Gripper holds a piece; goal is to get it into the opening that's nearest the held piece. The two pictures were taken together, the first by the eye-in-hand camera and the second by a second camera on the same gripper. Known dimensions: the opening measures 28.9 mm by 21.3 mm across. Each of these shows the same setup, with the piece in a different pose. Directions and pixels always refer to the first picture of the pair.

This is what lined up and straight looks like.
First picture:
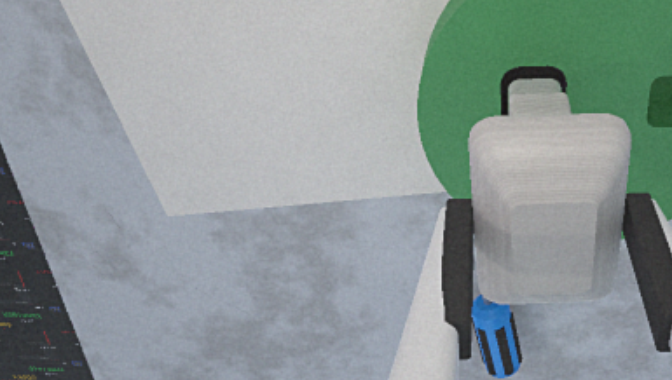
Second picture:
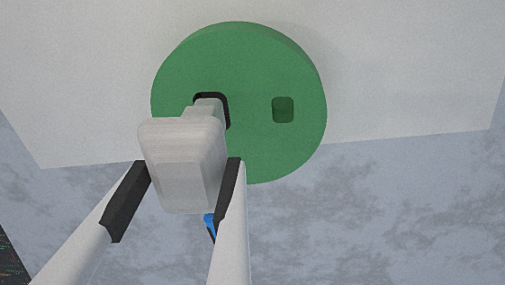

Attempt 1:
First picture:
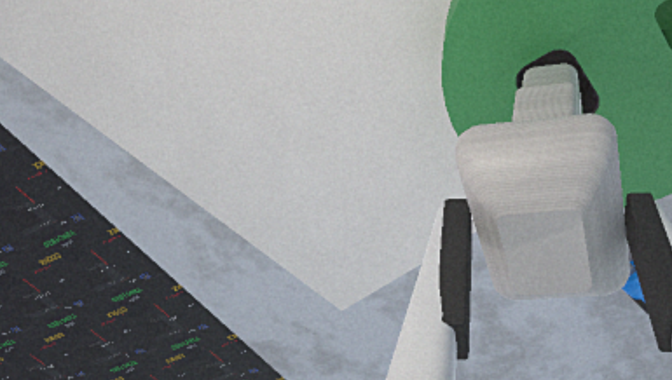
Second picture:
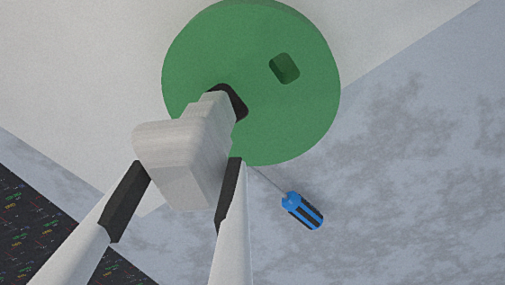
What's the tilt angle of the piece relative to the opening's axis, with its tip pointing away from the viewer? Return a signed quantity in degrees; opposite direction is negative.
-2
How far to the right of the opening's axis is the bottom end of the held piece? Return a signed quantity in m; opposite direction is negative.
-0.0018
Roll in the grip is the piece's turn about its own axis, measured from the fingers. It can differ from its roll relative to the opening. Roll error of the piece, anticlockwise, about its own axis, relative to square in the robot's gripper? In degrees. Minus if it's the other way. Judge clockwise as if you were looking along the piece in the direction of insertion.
10
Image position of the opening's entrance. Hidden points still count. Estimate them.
(558, 92)

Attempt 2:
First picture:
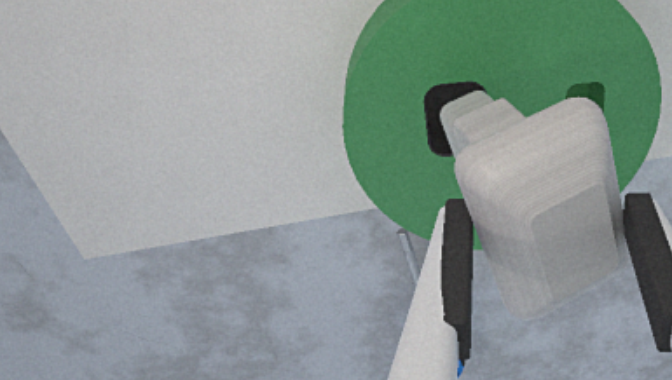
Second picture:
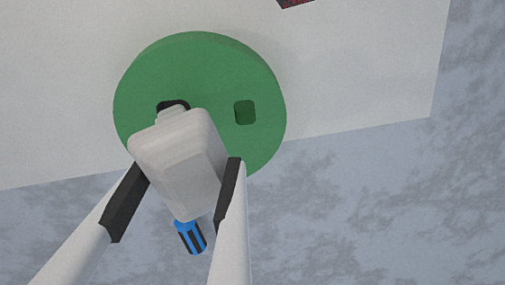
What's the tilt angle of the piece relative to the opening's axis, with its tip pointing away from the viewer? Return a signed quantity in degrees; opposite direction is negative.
2
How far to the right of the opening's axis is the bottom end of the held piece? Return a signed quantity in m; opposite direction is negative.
0.0039
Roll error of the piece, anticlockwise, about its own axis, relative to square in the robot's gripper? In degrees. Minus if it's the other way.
14
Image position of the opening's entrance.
(457, 120)

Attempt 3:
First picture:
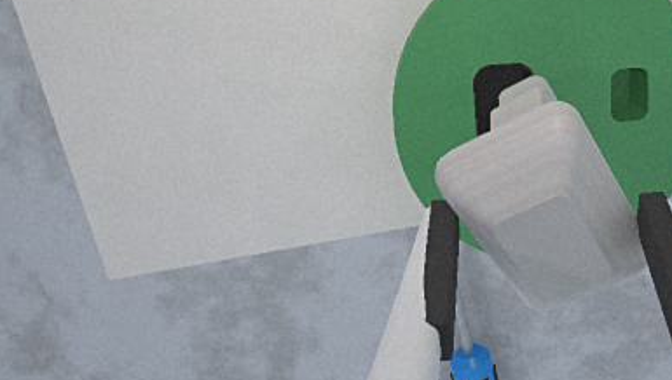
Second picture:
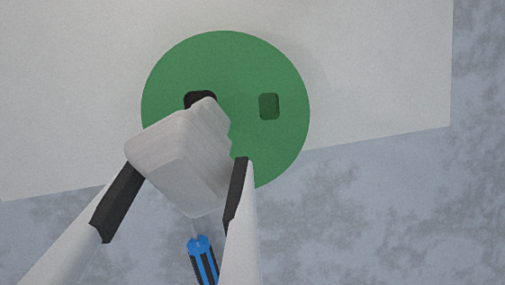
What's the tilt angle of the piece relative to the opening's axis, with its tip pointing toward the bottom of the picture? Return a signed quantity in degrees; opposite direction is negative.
-17
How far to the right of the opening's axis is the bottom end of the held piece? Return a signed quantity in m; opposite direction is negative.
0.0076
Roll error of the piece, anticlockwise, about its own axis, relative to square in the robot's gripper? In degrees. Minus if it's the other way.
28
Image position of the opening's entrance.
(505, 105)

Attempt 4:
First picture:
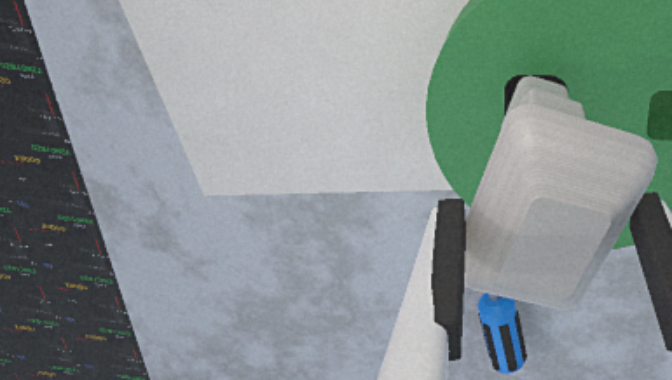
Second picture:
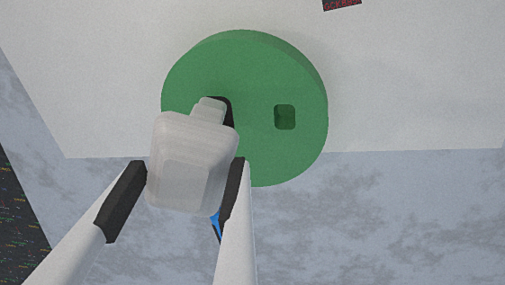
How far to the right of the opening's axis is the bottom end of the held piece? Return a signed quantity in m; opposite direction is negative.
-0.0008
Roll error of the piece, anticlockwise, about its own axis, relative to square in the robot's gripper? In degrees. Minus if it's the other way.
-20
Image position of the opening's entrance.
(535, 112)
